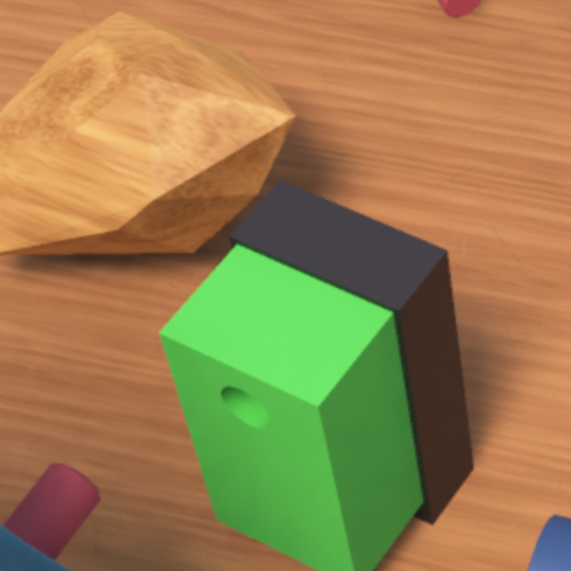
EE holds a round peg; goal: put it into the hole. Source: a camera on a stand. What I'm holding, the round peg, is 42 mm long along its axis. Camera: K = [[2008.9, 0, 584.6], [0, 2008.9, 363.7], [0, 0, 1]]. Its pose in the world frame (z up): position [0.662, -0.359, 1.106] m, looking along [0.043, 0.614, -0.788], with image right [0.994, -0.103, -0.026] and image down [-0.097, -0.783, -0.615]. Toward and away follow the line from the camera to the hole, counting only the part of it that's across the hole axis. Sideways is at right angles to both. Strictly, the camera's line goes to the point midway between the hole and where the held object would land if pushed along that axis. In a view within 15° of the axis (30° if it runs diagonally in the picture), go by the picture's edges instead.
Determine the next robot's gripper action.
Swing the round peg's rear end 3° left and 5° closer to the camera, pivoting on its leading end. Shift the round peg 15.5 mm right and 2.9 mm farther from the camera. Then slide it straight in.
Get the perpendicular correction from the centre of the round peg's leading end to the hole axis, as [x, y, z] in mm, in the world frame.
[9.5, -6.8, -10.5]
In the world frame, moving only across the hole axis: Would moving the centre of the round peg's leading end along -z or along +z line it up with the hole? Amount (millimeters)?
10.5 mm -z
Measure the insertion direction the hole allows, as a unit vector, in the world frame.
[0.58, 0.81, 0.00]
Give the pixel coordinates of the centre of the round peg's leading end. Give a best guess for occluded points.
[77, 479]
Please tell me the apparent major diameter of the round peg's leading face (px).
52
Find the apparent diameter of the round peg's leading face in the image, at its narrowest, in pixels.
14
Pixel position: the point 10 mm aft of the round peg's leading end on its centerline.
[44, 521]
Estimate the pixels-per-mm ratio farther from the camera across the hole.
2.2
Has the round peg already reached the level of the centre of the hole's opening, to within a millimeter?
no
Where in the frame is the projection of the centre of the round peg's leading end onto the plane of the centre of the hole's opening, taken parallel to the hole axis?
[187, 352]
